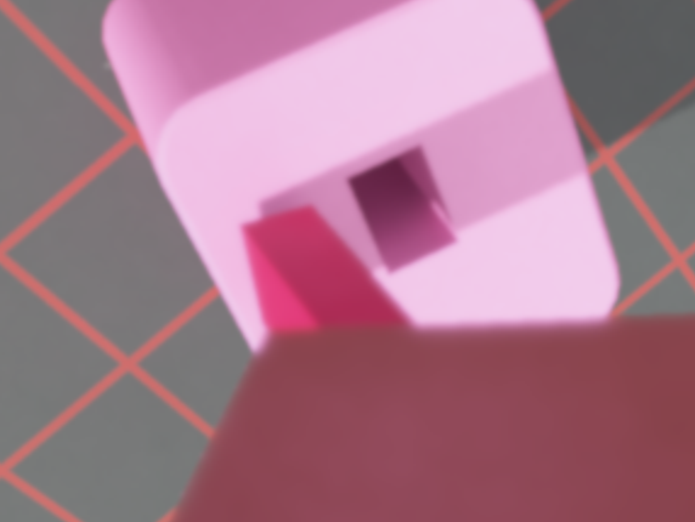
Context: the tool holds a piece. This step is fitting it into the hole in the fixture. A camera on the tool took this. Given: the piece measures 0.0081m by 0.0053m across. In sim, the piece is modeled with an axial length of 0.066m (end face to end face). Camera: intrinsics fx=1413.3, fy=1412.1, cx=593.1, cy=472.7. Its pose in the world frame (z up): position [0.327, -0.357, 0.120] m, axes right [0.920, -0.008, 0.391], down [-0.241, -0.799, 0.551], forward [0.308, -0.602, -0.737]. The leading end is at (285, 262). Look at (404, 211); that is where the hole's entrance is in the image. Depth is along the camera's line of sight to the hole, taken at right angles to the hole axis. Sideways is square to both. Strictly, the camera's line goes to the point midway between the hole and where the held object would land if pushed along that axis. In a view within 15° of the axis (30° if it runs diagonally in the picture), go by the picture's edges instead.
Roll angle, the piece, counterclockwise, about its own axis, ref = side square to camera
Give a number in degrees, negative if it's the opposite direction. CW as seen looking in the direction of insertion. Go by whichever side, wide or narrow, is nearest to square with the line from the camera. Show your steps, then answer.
Across its leading end, its midline runs from (249, 273) to (320, 252)
Square to the camera, that would run from (255, 285) to (314, 240)
So it's rolled about 23° clockwise
=> -23
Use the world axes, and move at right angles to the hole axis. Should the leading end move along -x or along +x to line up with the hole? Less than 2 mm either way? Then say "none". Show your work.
Move right ≈ 9.4 mm, along [0.93, 0.37, 0.00]
Move farther from the camera ≈ 2.1 mm, along [0.37, -0.93, 0.00]
x: 9.4 × 0.93 + 2.1 × 0.37 = 9.5 mm
=> +x
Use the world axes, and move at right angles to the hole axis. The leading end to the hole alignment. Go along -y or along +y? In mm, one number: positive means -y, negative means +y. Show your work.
Move right ≈ 9.4 mm, along [0.93, 0.37, 0.00]
Move farther from the camera ≈ 2.1 mm, along [0.37, -0.93, 0.00]
y: 9.4 × 0.37 + 2.1 × -0.93 = 1.5 mm
=> -1.5
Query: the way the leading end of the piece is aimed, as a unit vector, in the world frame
[-0.10, -0.01, -1.00]
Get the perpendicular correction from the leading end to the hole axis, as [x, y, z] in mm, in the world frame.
[9.5, 1.6, 0.0]
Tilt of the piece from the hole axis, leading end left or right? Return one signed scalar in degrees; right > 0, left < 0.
-5
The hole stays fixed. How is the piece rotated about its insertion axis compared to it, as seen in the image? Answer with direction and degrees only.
clockwise 13 degrees
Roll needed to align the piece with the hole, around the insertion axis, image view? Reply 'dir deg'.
ccw 13
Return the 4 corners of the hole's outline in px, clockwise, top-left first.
(344, 178), (421, 142), (460, 242), (388, 276)
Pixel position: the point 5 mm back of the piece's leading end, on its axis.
(308, 292)
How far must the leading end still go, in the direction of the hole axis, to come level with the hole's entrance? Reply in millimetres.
1.4 mm
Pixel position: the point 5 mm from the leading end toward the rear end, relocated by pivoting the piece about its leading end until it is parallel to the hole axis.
(301, 294)
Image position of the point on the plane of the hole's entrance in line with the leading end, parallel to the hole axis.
(280, 254)
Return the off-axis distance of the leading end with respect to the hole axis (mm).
9.6 mm
